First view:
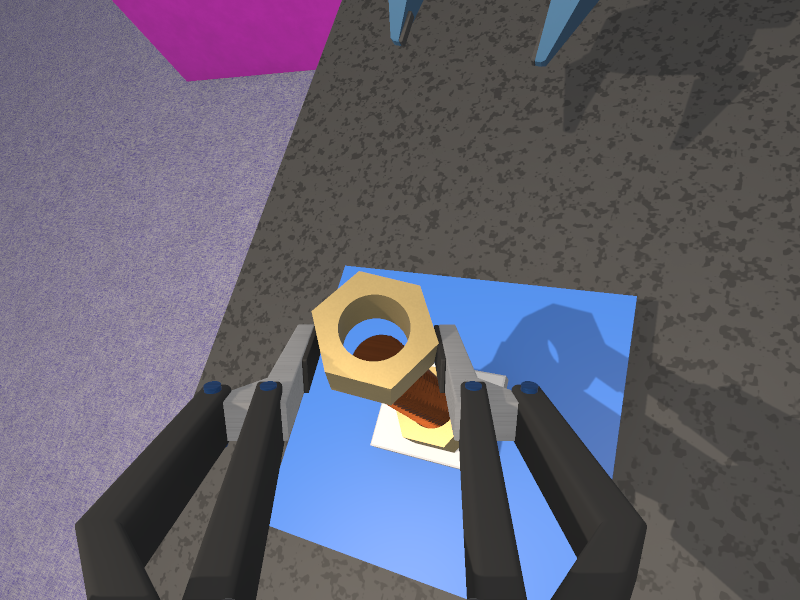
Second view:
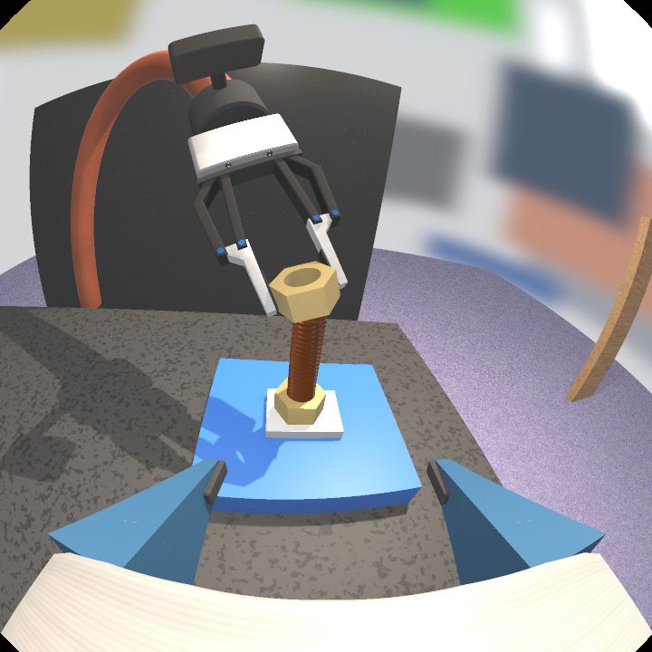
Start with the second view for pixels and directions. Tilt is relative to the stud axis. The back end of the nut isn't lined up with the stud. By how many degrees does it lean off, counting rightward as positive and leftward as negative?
-18°
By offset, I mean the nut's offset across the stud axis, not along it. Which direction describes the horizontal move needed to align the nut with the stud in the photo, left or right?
Right
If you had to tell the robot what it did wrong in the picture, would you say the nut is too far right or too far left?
I'd say it's too far left.
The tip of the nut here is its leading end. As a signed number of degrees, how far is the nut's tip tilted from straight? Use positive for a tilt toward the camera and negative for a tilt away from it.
-10°
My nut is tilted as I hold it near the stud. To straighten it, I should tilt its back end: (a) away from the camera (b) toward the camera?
a
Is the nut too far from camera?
No
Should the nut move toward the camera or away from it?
away
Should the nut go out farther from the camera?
Yes
